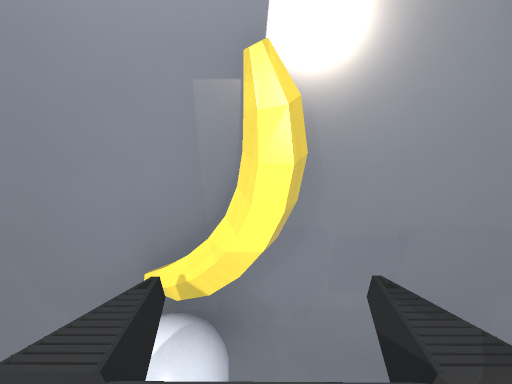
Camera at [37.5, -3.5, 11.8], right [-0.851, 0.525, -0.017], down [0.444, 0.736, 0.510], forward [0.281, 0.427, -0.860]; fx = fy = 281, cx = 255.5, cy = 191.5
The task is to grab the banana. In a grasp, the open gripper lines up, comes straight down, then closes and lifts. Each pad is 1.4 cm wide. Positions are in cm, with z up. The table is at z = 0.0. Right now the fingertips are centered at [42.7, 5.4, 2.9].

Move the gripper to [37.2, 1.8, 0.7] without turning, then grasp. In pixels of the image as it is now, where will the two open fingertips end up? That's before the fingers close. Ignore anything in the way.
[219, 148] and [448, 144]

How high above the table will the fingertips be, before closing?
0.7 cm

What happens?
It's held firmly, and lifts cleanly.

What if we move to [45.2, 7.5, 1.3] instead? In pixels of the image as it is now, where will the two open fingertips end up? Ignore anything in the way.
[161, 301] and [328, 300]
